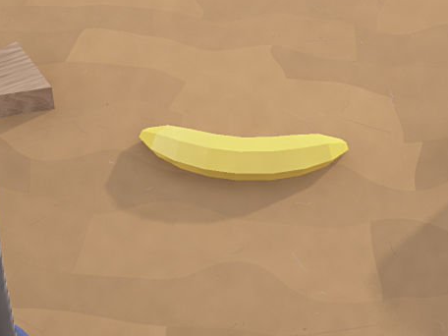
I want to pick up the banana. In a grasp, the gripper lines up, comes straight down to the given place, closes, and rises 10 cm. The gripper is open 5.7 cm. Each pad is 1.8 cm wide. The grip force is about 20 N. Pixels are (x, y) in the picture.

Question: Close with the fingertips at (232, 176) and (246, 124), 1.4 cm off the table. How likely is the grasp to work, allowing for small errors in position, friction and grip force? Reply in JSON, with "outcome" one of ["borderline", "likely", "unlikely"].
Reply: {"outcome": "borderline"}
